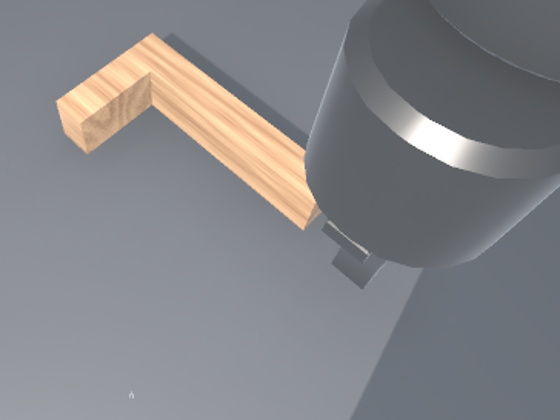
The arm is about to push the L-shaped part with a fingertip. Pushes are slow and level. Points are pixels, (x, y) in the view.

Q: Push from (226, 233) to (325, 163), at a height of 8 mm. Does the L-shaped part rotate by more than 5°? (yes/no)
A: yes
